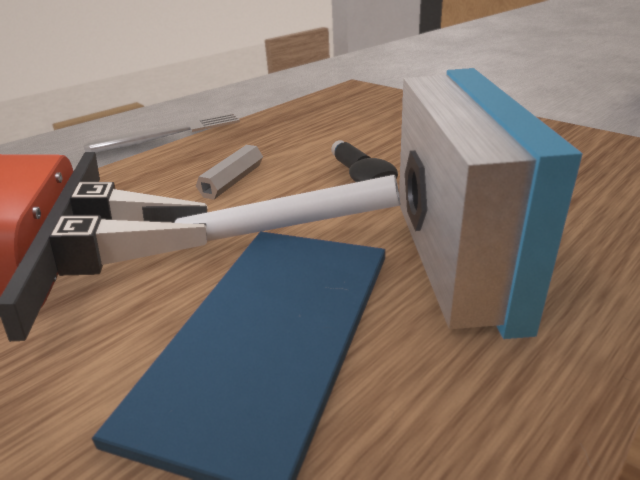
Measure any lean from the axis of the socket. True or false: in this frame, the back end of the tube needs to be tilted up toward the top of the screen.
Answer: True

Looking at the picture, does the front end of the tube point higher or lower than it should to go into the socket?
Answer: higher

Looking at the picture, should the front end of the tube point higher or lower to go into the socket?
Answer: lower

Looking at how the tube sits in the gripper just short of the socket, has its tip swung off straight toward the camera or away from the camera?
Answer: Its tip has swung 15.0° toward the camera.

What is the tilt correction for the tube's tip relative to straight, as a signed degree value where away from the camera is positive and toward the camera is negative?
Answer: +15.0°

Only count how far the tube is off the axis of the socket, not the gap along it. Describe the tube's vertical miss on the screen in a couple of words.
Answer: Too far up

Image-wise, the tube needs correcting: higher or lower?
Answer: Lower
